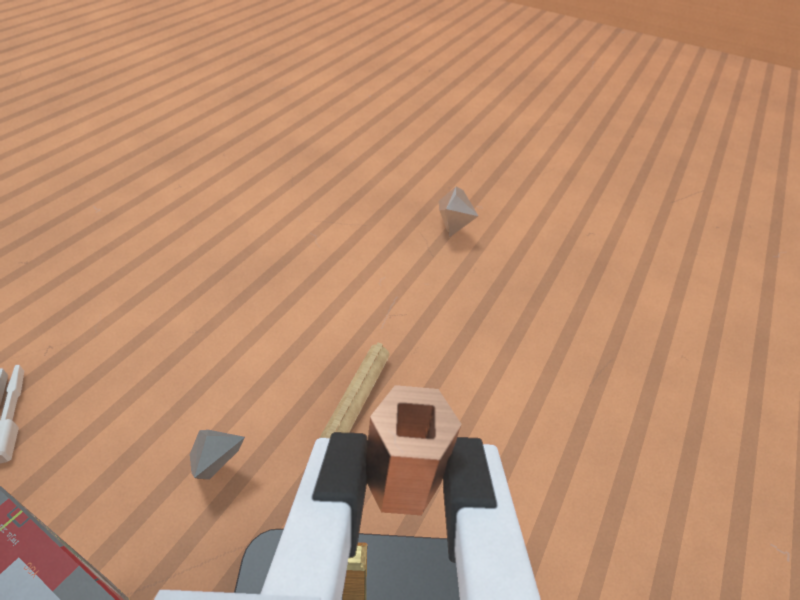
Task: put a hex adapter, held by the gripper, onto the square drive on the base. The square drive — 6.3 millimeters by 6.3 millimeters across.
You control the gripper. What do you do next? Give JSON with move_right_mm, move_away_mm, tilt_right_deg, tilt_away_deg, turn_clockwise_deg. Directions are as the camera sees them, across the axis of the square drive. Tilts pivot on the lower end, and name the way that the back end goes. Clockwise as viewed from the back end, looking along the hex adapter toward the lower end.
{"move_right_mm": -10.0, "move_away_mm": -4.8, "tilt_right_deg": -3, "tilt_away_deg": 0, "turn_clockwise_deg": 0}
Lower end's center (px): (402, 480)
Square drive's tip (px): (353, 554)
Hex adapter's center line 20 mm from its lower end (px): (413, 430)
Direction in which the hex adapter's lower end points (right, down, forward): [-0.10, 0.69, 0.72]
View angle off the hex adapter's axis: 25°
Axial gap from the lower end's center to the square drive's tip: 30 mm
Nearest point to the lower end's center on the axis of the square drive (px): (351, 502)
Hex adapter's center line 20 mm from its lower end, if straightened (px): (408, 431)
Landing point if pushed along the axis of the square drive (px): (395, 534)
